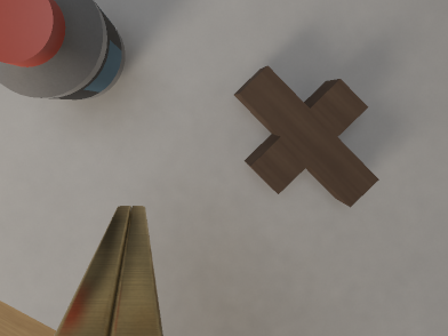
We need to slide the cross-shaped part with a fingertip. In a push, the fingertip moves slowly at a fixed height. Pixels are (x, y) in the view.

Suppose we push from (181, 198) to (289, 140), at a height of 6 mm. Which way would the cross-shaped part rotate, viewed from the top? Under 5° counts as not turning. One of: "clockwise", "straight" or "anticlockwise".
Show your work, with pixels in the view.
In the view, it goes mostly right.
The center of mass is at (303, 135).
The push's line passes through the center of mass.
Pushing right, through the center of mass, slides it with almost no turn.
Answer: straight
